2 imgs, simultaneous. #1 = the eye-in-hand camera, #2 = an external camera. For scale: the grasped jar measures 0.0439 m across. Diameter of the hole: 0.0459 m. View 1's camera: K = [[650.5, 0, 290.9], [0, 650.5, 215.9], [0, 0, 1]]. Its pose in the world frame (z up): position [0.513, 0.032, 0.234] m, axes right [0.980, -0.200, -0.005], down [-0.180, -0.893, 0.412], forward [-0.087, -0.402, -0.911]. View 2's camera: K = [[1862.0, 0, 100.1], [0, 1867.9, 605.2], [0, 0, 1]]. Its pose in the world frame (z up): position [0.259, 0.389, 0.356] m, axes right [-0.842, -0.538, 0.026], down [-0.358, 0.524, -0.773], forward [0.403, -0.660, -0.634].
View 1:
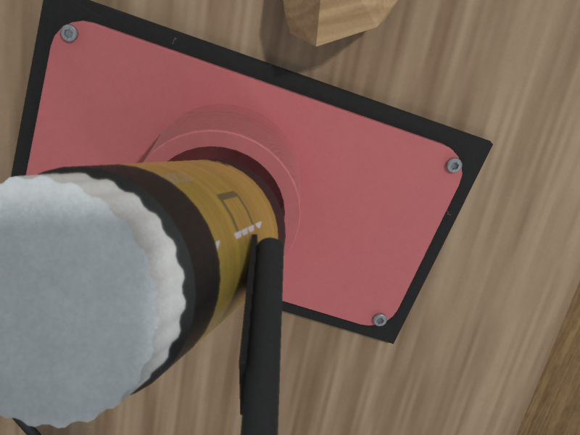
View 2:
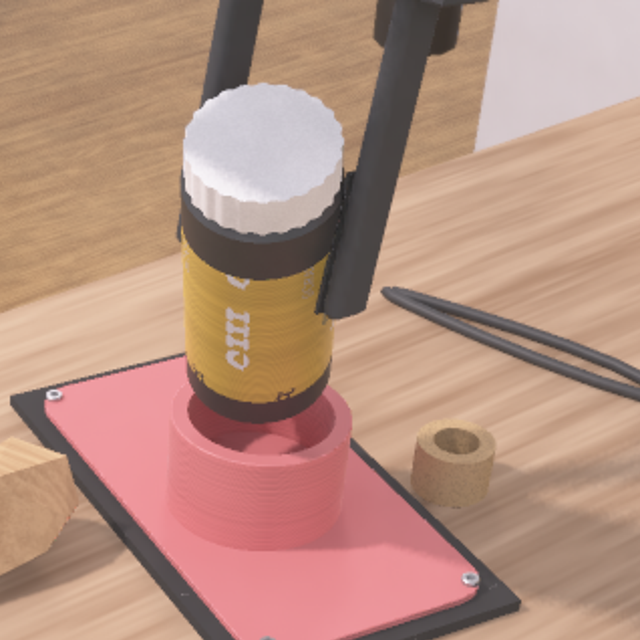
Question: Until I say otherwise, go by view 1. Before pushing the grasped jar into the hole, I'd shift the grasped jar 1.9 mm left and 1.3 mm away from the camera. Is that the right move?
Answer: No. Tilt the grasped jar's tail end 15° right and 15° away from the camera, pivoting on its leading end. Then make that move, and slide it straight in.
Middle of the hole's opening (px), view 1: (215, 212)
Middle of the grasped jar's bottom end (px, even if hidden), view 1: (216, 231)
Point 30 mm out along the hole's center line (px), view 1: (203, 255)
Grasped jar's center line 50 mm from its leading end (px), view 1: (151, 257)
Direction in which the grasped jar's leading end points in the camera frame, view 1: [0.19, -0.10, 0.98]
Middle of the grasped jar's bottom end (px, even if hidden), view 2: (258, 368)
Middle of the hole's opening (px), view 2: (261, 412)
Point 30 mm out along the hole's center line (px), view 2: (269, 328)
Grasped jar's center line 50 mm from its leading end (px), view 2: (260, 259)
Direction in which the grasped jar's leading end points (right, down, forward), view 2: [0.06, 0.50, 0.86]
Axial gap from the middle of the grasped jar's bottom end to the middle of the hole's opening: 15.3 mm
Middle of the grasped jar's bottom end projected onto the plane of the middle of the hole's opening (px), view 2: (254, 410)
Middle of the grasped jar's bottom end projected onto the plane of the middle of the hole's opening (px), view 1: (221, 210)
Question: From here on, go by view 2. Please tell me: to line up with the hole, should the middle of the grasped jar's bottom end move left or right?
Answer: Right
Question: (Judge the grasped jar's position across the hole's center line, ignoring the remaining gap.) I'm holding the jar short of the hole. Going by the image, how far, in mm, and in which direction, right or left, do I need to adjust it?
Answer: 2.2 mm, right
